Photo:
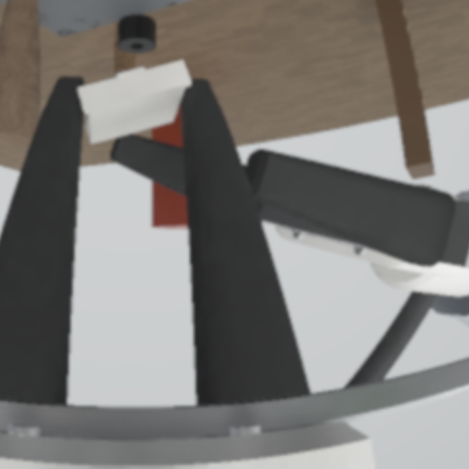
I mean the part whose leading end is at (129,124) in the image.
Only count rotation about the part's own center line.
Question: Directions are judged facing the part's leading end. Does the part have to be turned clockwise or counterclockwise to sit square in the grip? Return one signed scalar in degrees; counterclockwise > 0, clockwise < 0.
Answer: 18
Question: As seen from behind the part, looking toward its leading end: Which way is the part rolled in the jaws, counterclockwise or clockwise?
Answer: counterclockwise
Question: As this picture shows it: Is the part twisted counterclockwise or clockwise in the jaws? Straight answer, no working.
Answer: counterclockwise
